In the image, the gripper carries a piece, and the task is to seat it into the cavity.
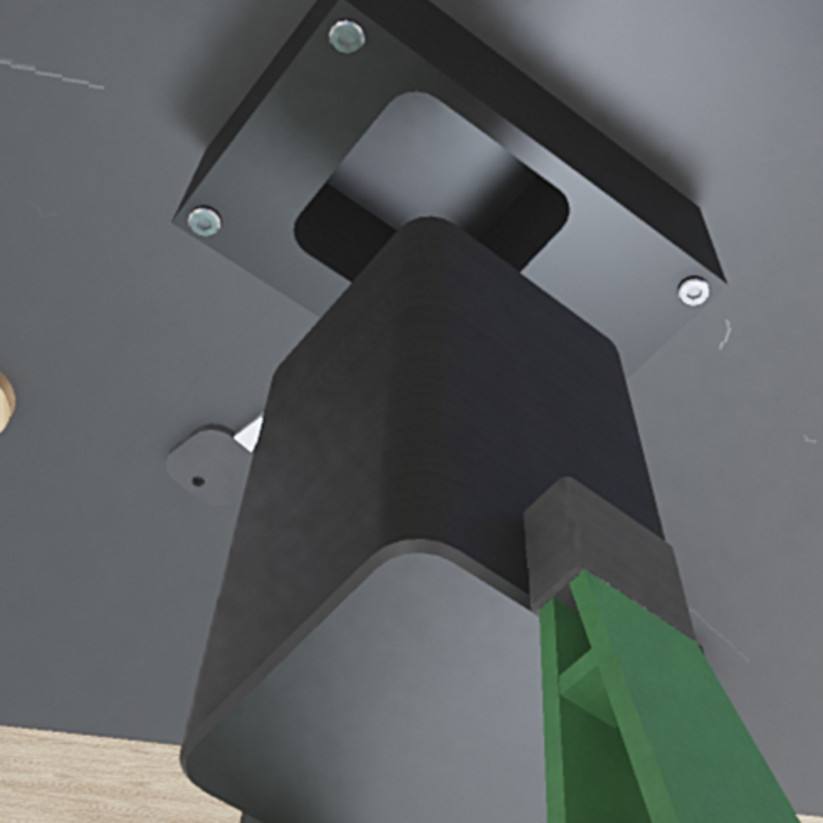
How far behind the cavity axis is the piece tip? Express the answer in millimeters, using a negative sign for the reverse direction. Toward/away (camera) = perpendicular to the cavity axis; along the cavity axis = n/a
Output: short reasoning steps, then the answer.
Leading end at (444, 371), cavity at (430, 221)
Gap along the axis ≈ 61.4 mm
Pushed straight in, it lands at (450, 203)
Its miss has a component of 19.2 px toward the viewer
Scale that way ≈ 4.09 px/mm
Offset = 19.2 / 4.09 = 4.7 mm
Answer: -4.7
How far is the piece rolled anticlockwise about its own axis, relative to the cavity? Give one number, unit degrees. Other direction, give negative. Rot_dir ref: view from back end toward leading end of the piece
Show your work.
Across its leading end, its midline runs from (341, 300) to (541, 437)
Matched to the cavity, that would run from (340, 302) to (543, 436)
So it's rolled about 1° clockwise
Answer: -1
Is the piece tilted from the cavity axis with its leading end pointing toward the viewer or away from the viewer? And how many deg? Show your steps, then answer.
If it were straight, the piece would be seen about 36° from end-on
It's seen about 33° from end-on
Its back end leans 36 - 33 = 3° toward the viewer, so its leading end points away from the viewer
Answer: 3° away
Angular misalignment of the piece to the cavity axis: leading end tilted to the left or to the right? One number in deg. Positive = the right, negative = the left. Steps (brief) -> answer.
Leading end at (444, 371)
50 mm back along its center line: (443, 577)
If it were straight, that would be at (436, 593)
The difference has a component of 6.0 px to the right
At about 7.6 px/mm, that's 6.0 / 7.6 = 0.8 mm
Its back end leans asin(0.8 / 50) = 1° that way, so its leading end points to the left
Answer: -1
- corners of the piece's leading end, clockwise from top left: (424, 206), (626, 355), (462, 514), (265, 386)
